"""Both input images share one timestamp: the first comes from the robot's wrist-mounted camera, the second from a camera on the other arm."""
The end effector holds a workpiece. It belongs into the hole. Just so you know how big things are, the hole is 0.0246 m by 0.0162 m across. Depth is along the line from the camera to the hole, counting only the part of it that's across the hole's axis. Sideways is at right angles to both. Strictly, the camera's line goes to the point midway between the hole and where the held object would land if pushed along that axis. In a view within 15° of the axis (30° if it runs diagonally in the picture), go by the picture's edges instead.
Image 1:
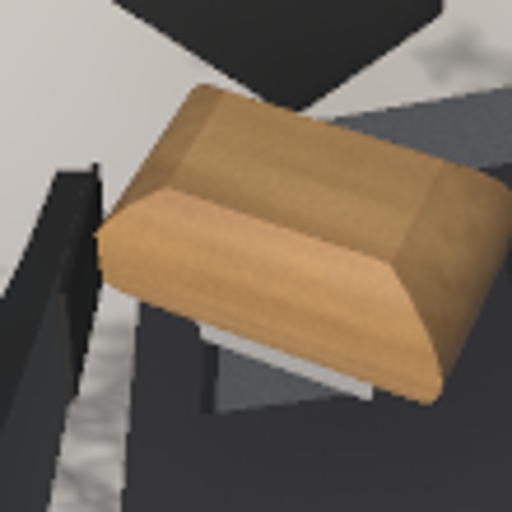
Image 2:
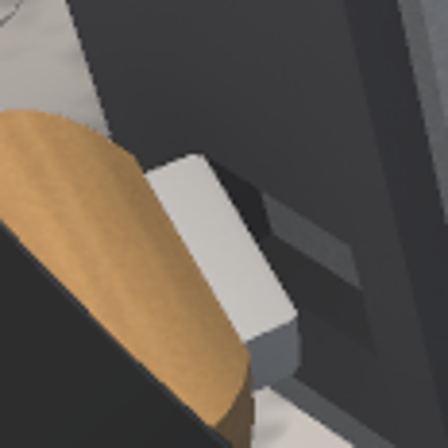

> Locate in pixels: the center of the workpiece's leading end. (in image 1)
(308, 328)
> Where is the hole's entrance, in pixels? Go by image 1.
(299, 344)
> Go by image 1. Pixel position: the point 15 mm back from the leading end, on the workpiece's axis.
(306, 251)
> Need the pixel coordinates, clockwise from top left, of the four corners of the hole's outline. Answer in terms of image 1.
(206, 305), (397, 275), (400, 386), (200, 415)
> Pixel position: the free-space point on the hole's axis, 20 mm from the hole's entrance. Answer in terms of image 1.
(251, 246)
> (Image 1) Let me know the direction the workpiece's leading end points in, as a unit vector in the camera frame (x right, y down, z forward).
[0.02, 0.62, 0.78]
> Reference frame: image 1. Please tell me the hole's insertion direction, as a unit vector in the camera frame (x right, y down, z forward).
[0.28, 0.60, 0.75]
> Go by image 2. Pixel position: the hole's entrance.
(288, 254)
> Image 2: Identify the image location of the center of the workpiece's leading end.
(252, 261)
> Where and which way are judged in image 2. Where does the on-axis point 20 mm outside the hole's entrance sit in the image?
(131, 359)
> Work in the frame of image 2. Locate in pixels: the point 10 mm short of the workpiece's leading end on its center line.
(161, 301)
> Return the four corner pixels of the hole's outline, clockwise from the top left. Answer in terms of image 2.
(198, 150), (350, 246), (378, 357), (231, 260)
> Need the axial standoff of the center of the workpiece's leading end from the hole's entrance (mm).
3
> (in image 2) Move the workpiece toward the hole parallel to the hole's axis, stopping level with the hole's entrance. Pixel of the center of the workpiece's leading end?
(276, 245)
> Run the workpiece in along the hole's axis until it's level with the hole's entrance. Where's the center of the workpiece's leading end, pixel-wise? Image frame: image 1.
(315, 343)
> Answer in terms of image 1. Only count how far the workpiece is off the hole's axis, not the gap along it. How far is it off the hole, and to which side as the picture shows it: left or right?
2 mm to the right
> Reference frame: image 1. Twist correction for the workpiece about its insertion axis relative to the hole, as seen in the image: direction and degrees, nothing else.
counterclockwise 24°
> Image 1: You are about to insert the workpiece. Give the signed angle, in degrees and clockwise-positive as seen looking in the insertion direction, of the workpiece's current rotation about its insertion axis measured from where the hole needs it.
+24°
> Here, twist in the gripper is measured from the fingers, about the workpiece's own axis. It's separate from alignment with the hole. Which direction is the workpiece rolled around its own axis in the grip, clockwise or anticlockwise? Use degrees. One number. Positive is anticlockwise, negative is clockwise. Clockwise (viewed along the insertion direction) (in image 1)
-24
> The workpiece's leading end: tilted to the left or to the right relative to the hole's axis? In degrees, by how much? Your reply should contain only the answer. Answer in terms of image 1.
14° left
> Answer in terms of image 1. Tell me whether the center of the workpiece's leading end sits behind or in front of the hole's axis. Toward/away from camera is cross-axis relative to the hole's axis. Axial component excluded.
In front
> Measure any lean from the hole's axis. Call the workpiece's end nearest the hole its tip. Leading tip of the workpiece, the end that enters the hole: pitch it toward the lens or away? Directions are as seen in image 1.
Toward the lens
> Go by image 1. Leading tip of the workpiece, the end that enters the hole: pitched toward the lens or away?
Away
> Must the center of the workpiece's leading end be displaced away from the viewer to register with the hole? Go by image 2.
No
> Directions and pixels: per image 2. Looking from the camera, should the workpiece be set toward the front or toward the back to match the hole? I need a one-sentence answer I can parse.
It should be set toward the front.
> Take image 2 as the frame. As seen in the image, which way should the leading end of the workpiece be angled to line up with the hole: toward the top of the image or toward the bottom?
top
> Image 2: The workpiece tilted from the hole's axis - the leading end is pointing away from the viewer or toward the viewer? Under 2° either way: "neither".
Toward
